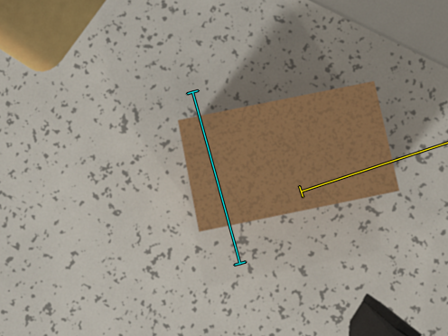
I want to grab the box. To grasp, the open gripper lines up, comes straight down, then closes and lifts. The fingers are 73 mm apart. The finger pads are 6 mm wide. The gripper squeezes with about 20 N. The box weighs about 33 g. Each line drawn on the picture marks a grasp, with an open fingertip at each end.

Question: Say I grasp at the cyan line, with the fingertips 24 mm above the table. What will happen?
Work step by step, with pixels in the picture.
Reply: Open fingertips: (192, 92) and (240, 263)
Way in: clear.
The fingers overlap it by 15 mm from their tips.
Width at the pads: 43 mm
Once gripped, the pads press on it head-on.
Weight: about 33 g
Center of mass: (284, 158), 30 mm horizontally from the middle of where it's gripped
The pads can hold that.
Answer: It's held firmly, and lifts cleanly.
